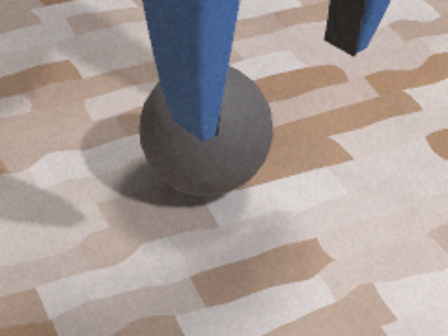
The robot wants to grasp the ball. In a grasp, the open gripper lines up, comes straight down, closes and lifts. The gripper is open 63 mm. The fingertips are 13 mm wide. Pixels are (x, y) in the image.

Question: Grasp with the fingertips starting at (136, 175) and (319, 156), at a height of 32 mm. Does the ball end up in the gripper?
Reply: No.
